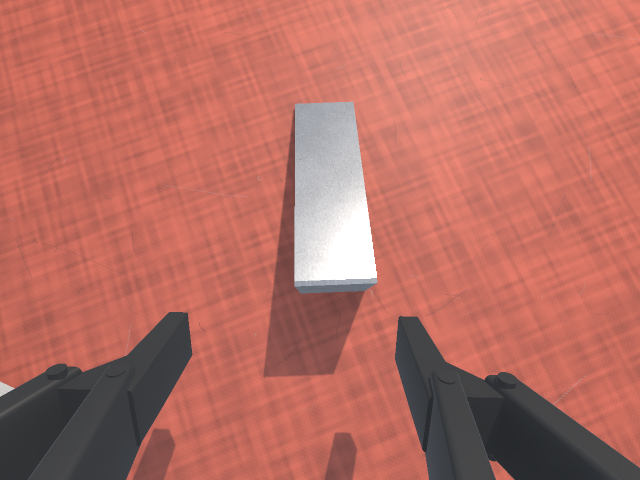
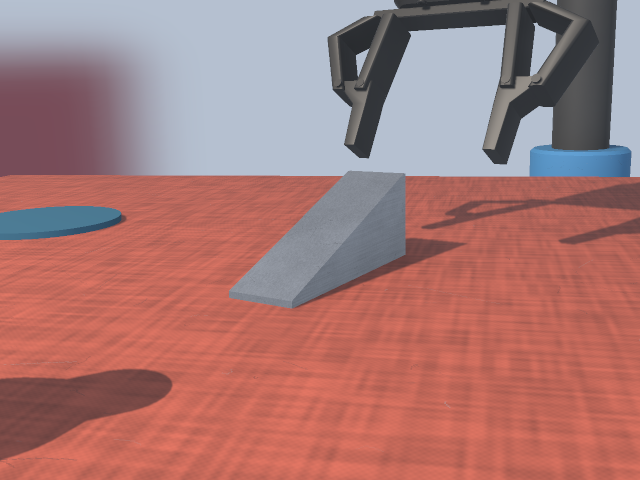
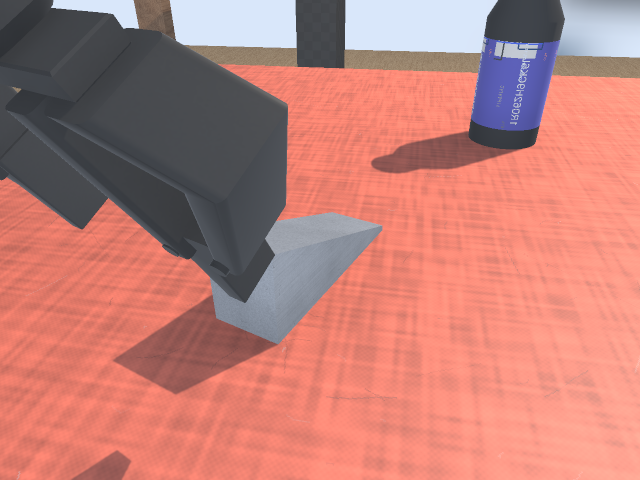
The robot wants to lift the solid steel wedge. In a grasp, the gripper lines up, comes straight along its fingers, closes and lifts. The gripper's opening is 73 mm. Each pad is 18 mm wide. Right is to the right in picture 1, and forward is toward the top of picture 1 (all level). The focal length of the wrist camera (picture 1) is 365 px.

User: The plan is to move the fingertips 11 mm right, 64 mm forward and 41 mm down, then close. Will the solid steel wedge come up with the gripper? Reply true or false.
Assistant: true
